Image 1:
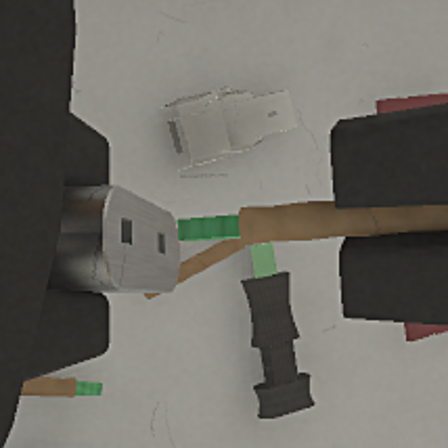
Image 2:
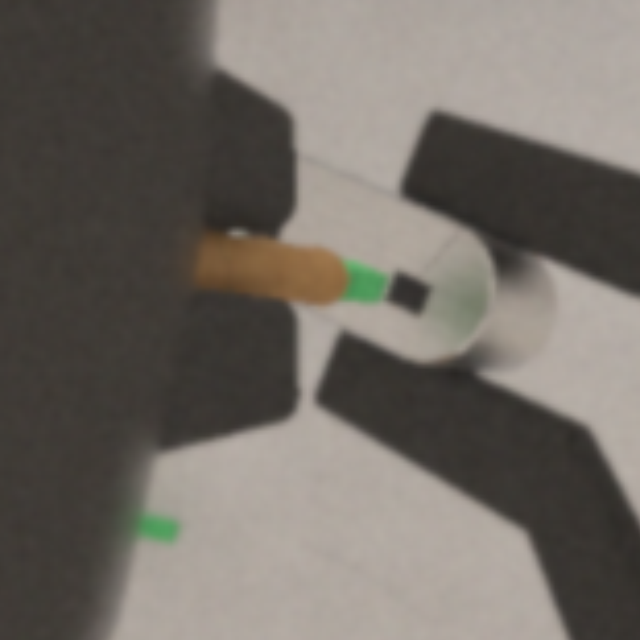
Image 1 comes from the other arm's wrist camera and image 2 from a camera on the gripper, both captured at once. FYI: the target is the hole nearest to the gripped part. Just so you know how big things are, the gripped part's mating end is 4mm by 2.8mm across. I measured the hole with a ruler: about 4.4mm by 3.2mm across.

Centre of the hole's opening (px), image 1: (126, 231)
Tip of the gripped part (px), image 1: (181, 231)
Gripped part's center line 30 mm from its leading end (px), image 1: (409, 213)
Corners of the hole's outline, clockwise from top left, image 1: (121, 217), (131, 221), (131, 244), (121, 241)
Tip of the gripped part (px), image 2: (367, 282)
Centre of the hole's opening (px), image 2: (407, 293)
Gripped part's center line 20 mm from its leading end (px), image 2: (239, 267)
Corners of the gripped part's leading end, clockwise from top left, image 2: (355, 260), (390, 275), (380, 304), (345, 289)
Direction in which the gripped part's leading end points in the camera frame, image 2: [0.39, -0.02, 0.92]
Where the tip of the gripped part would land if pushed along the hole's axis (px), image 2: (407, 292)
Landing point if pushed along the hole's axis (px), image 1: (126, 231)

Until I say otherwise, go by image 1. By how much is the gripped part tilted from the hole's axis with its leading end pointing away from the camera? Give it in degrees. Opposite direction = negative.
1

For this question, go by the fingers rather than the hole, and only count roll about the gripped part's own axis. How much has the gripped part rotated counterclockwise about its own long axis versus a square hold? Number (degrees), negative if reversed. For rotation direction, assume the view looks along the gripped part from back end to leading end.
-23

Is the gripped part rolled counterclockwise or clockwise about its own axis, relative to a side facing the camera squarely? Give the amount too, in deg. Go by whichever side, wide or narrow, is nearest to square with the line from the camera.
Hard to tell from this view: probably between 30° clockwise and 3° counterclockwise. I'd look again from closer, or from another side.

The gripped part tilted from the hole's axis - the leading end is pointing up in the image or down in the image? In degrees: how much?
Down, 4°

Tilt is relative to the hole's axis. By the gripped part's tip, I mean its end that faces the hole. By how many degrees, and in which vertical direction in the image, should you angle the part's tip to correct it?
4° up

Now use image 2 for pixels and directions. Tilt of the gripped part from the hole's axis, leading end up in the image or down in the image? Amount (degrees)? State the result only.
Up, 4°

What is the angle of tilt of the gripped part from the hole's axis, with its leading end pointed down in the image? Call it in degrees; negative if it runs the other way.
-4
